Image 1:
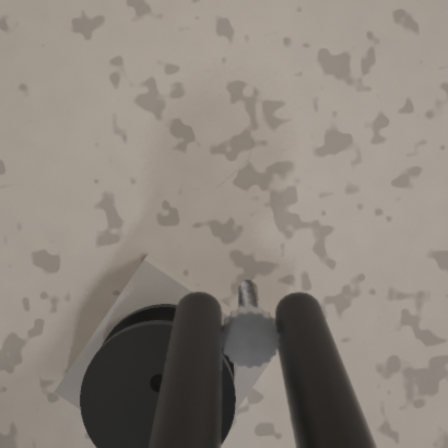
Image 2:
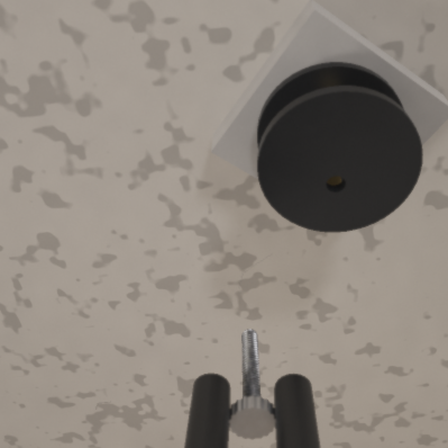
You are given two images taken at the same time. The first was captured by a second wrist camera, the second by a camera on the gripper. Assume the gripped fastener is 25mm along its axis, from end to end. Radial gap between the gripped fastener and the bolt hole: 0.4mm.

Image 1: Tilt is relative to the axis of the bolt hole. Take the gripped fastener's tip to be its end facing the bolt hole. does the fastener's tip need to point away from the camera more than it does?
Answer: yes

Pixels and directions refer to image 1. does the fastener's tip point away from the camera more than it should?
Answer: no

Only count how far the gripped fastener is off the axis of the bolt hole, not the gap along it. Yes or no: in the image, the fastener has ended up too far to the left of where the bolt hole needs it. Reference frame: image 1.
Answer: No

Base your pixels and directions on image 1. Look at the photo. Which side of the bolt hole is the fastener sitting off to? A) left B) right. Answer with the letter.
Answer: B

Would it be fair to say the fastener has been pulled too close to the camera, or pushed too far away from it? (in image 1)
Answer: pulled

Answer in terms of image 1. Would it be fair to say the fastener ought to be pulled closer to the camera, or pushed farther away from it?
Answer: pushed
